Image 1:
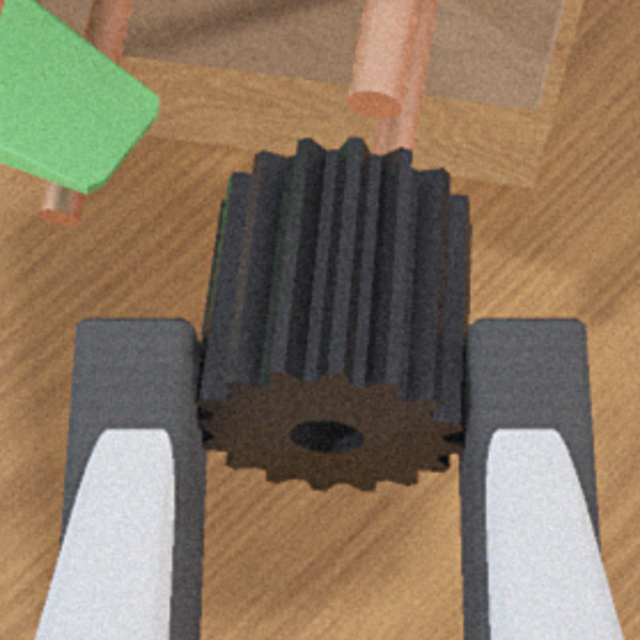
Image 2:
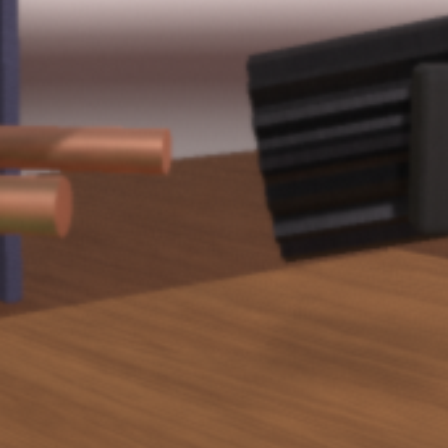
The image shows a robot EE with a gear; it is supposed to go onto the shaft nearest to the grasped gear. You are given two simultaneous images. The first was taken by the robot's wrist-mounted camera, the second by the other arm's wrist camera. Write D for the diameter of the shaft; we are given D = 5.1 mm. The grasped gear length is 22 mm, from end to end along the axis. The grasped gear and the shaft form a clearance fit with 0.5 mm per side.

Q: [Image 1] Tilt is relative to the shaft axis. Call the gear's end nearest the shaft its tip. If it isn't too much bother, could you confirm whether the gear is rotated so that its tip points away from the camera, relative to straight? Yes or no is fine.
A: Yes

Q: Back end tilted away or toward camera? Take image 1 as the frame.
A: toward

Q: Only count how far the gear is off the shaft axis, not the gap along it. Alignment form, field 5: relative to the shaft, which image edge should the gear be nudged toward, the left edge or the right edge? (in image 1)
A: Right edge

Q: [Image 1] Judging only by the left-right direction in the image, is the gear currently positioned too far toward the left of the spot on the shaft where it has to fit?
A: Yes

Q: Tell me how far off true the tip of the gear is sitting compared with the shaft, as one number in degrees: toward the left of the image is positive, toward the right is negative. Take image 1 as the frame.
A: 4°
